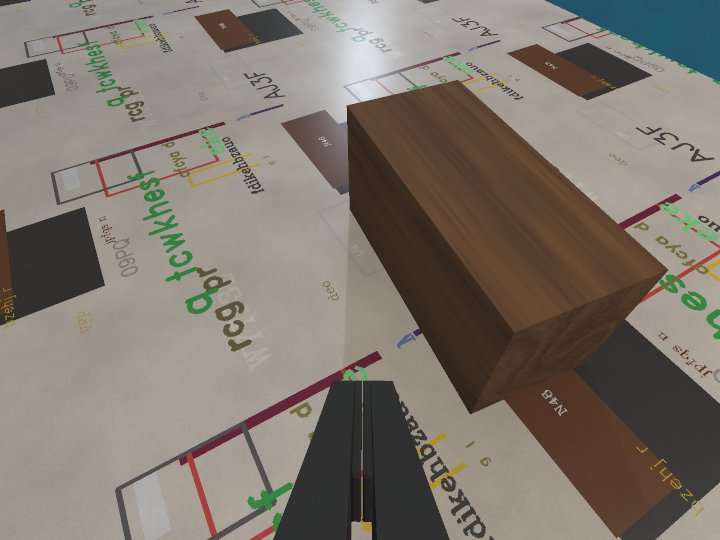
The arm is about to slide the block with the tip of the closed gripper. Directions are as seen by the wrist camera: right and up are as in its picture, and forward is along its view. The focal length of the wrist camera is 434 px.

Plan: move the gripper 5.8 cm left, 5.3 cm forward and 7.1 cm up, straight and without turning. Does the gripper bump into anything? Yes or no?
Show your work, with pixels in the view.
Path of the gripper's tip: (362, 398) to (216, 178)
Height above the table: 5.4 cm to 5.6 cm
Nothing is in the way.
Answer: No
